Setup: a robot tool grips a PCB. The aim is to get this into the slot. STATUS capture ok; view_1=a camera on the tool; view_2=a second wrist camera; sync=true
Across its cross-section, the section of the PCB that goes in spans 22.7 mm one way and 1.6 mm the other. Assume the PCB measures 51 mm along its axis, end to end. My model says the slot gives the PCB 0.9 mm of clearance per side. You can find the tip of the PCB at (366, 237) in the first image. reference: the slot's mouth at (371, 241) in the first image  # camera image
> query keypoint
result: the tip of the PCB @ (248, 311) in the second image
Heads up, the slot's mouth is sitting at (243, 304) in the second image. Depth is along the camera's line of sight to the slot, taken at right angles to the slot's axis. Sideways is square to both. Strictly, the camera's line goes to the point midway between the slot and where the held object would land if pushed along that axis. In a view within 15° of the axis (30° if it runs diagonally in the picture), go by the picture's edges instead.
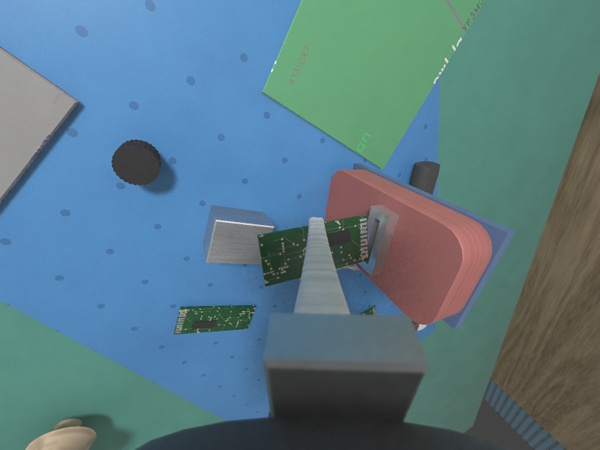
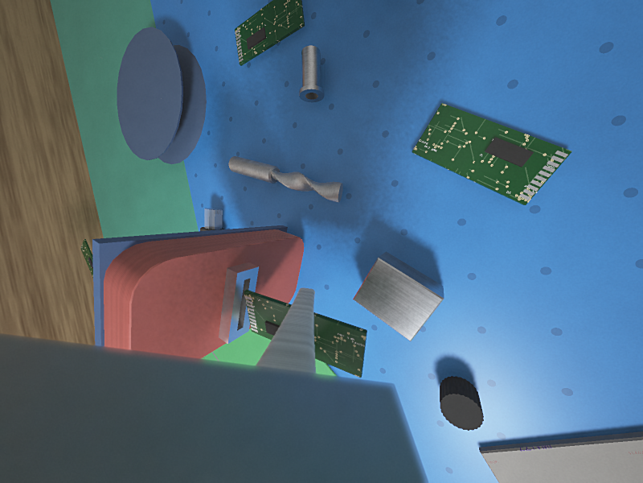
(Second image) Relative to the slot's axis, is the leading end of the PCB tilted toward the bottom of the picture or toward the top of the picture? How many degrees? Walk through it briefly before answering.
Leading end at (248, 311)
50 mm back along its center line: (360, 354)
If it were straight, that would be at (354, 372)
The difference has a component of 19.2 px toward the top of the picture
At about 3.14 px/mm, that's 19.2 / 3.14 = 6.1 mm
Its tail end leans asin(6.1 / 50) = 7° that way, so its leading end points toward the bottom of the picture
=> Down, 7°
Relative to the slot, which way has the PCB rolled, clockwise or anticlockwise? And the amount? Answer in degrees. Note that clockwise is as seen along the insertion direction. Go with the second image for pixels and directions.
Anticlockwise, 17°
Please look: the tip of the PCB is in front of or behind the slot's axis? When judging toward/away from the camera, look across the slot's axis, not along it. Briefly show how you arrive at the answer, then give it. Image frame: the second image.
The second image: leading end at (248, 311), slot at (243, 304)
The first image: leading end at (366, 237), slot at (371, 241)
Let g be the gap along the axis, d the offset away from the second image's camera, and s the offset downward in the second image
s ≈ 1.2 mm
In the second image it looks 3.4 mm out along the axis: 0.82 g + 0.58 d = 3.4
In the first image it looks -2.4 mm across the axis (down is positive): -0.98 d - 0.21 s = -2.4
Solving: g = 2.6 mm, d = 2.2 mm
=> Behind
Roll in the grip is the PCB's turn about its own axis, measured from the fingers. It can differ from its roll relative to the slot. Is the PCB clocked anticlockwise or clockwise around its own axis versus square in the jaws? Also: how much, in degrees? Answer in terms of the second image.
Anticlockwise, 17°
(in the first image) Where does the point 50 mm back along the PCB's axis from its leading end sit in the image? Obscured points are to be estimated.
(264, 260)
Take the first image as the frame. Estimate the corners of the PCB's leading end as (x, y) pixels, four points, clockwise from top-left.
(365, 214), (367, 214), (368, 260), (366, 259)
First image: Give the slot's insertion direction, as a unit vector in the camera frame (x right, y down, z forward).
[0.91, -0.11, 0.40]
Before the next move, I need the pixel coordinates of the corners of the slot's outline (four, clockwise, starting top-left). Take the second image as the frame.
(244, 280), (250, 278), (243, 327), (237, 330)
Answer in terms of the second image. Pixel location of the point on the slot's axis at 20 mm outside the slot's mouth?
(279, 325)
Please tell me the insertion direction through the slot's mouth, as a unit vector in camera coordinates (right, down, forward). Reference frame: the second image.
[-0.86, -0.29, 0.42]
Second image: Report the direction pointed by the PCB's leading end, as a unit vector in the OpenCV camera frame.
[-0.91, -0.18, 0.38]
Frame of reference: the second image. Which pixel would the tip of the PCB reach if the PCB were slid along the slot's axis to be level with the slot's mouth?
(244, 308)
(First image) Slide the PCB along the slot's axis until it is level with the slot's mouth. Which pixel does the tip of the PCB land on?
(371, 236)
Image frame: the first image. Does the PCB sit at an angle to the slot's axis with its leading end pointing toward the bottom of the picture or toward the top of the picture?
Up
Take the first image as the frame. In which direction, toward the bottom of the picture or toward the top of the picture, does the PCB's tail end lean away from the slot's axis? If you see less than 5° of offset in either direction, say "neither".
neither
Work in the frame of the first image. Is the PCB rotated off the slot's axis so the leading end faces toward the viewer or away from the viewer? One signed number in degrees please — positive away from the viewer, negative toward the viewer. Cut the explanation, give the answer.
-7
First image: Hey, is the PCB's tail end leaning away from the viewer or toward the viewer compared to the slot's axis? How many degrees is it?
Away, 7°
